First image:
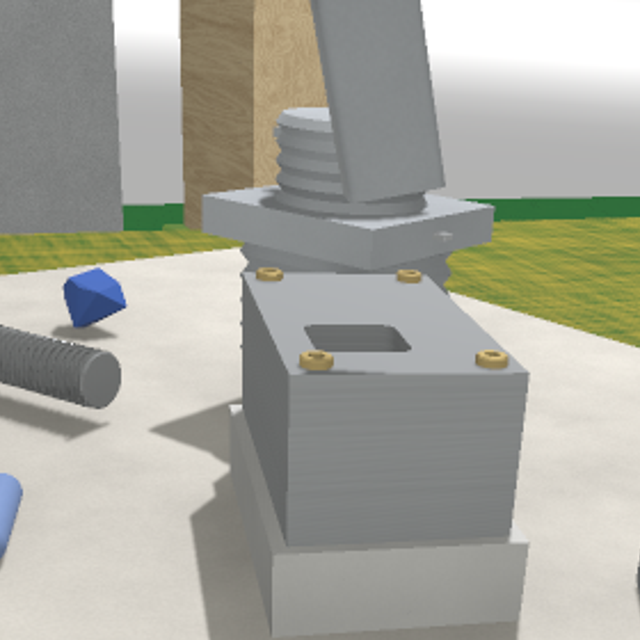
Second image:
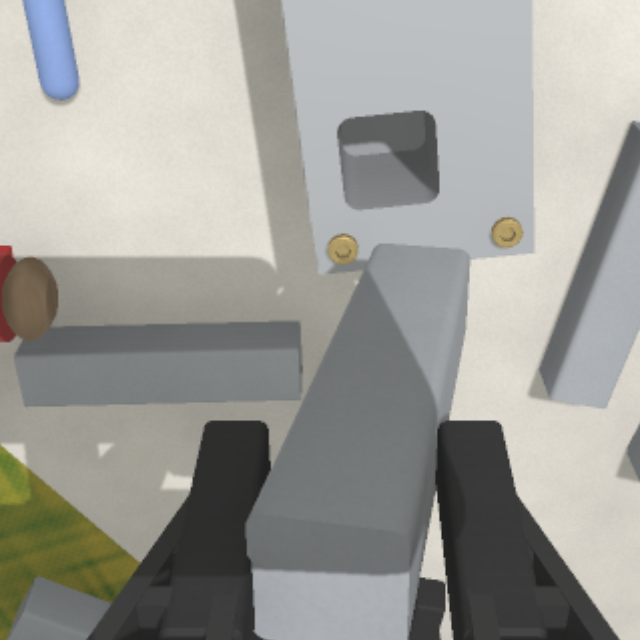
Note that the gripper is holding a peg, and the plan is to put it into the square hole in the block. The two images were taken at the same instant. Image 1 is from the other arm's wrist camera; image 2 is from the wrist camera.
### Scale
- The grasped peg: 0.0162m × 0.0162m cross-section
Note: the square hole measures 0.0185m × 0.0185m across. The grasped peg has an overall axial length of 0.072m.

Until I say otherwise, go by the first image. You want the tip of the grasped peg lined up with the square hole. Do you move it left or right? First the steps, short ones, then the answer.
Tip at (393, 190), square hole at (356, 338)
Gap along the axis ≈ 29.4 mm
Pushed straight in, it lands at (383, 357)
Its miss has a component of 27.7 px right
Scale that way ≈ 5.36 px/mm
Offset = 27.7 / 5.36 = 5.2 mm
Answer: Left
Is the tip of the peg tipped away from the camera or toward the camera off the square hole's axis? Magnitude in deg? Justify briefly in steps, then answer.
If it were straight, the peg would be seen about 81° from end-on
It's seen about 83° from end-on
Its back end leans 83 - 81 = 2° away from the camera, so its tip points toward the camera
Answer: 2° toward
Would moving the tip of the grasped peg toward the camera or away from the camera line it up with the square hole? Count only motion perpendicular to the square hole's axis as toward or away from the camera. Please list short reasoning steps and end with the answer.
The first image: tip at (393, 190), square hole at (356, 338)
The second image: tip at (419, 291), square hole at (389, 161)
Let g be the gap along the axis, d the offset away from the first image's camera, and s the offset to the right in the first image
s ≈ 5.2 mm
In the first image it looks 25.1 mm out along the axis: 0.96 g + 0.27 d = 25.1
In the second image it looks 22.0 mm out along the axis: 0.34 g - 0.9 d + 0.27 s = 22.0
Solving: g = 29.5 mm, d = -11.8 mm
Answer: Away
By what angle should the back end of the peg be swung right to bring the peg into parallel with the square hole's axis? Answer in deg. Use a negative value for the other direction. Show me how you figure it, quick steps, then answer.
Tip at (393, 190)
20 mm back along its center line: (373, 63)
If it were straight, that would be at (400, 62)
The difference has a component of 26.7 px left
At about 6.15 px/mm, that's 26.7 / 6.15 = 4.3 mm
Its back end leans asin(4.3 / 20) = 12° that way, so its tip points right
Answer: +12
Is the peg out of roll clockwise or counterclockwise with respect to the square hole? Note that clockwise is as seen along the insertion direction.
Clockwise
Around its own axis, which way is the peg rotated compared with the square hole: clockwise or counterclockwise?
Clockwise
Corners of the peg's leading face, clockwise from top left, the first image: (342, 193), (432, 177), (447, 187), (350, 204)
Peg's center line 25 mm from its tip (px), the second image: (397, 362)
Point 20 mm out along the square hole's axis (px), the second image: (395, 202)
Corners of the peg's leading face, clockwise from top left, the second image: (372, 242), (470, 249), (465, 338), (371, 329)
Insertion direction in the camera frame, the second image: [-0.02, -0.48, 0.88]
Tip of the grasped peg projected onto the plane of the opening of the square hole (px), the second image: (407, 220)
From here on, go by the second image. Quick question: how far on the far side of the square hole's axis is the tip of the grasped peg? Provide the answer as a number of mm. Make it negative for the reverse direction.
+12.7
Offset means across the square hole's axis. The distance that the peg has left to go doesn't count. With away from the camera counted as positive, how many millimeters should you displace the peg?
-12.7 mm
